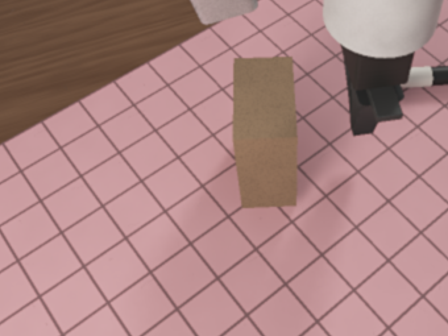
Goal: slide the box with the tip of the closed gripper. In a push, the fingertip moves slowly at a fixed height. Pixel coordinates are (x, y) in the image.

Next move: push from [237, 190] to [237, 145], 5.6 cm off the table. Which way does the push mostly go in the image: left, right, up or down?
up

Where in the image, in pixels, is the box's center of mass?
[266, 134]

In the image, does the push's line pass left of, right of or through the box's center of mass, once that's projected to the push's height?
Left of it

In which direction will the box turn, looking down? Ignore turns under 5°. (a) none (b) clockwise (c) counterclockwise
b
